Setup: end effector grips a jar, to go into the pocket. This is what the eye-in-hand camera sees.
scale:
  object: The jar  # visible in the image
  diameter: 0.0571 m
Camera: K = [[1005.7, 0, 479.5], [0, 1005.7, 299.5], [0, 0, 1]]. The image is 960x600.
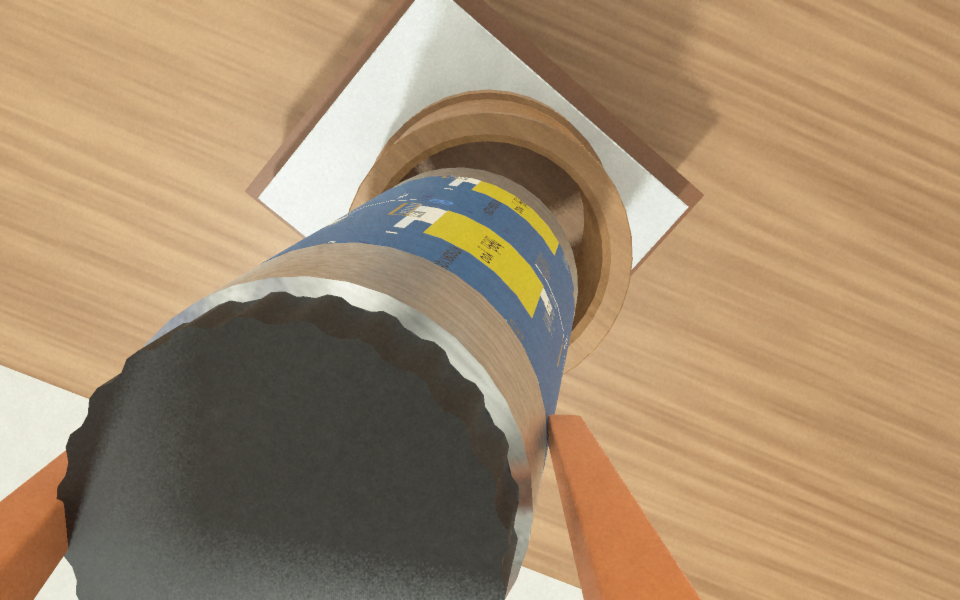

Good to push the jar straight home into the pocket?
Not yet. Tilt the jar's rear end 8° right, pivoting on its leading end. Move the jar 6.2 mm right and 1.7 mm up in the image. Then slide it straight in.
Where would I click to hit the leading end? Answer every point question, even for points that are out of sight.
(461, 283)
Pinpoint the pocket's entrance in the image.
(487, 259)
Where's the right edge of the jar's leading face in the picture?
(569, 286)
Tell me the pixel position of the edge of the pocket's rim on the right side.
(603, 259)
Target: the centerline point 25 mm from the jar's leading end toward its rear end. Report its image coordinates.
(443, 308)
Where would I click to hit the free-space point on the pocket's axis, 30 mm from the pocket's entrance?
(486, 285)
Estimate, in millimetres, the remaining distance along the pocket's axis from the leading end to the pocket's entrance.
Can't tell exactly when looking along the axis: roughly 9 to 37 mm. A side view would settle it.
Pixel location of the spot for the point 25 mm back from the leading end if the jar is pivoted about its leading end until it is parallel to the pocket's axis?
(458, 309)
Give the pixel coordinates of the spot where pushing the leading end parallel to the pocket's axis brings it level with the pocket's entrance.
(463, 265)
